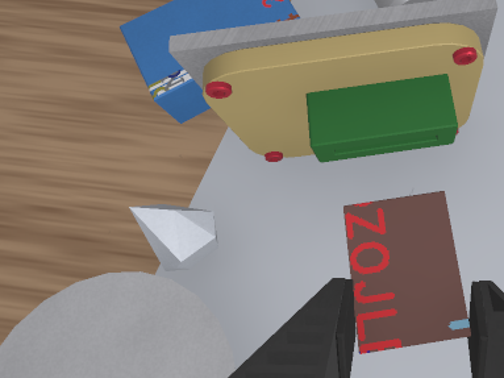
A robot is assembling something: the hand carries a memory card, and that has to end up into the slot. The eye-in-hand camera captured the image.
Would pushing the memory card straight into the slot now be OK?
Yes. It's lined up and straight, so push it straight in.
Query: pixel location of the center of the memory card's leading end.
(394, 199)
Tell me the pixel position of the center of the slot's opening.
(385, 145)
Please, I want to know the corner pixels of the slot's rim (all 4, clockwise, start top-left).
(333, 150), (437, 135), (436, 140), (335, 154)
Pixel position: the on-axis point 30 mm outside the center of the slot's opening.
(403, 270)
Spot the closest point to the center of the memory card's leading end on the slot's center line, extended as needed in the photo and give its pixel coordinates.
(393, 198)
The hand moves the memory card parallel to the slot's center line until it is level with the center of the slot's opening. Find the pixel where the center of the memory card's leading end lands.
(386, 145)
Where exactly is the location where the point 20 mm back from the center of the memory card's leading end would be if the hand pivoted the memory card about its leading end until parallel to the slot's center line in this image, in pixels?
(406, 286)
